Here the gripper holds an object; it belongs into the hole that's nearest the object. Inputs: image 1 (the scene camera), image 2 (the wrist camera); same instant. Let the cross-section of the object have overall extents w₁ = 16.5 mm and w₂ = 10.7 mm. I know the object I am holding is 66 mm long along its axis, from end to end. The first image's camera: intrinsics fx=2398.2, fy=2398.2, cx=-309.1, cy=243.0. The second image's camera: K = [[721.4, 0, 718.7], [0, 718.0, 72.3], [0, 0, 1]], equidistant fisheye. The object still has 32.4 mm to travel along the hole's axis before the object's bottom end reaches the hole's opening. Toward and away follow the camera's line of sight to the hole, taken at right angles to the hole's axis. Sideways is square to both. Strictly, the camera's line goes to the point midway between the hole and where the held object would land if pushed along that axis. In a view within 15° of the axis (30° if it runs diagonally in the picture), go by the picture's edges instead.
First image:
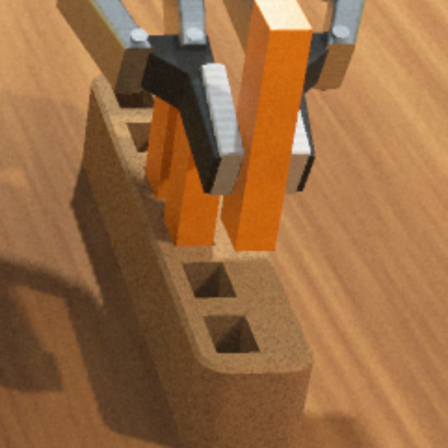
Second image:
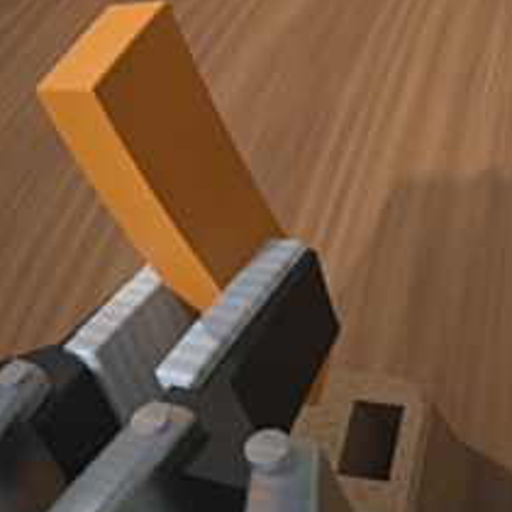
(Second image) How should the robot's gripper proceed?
It's lined up and straight, so guide it straight in.
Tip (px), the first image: [247, 234]
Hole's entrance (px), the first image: [231, 333]
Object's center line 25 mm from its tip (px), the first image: [260, 154]
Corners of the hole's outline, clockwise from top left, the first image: [202, 315], [244, 314], [260, 352], [217, 353]
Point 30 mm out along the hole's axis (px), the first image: [245, 242]
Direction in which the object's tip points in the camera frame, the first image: [-0.01, 0.83, 0.55]
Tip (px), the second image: [303, 361]
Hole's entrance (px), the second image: [370, 439]
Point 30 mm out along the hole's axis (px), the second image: [309, 368]
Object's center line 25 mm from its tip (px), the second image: [236, 273]
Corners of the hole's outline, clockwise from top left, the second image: [354, 399], [405, 405], [389, 482], [336, 474]
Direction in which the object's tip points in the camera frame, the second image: [-0.01, 0.79, 0.62]
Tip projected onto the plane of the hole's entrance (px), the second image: [370, 440]
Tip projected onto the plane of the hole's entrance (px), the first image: [231, 333]
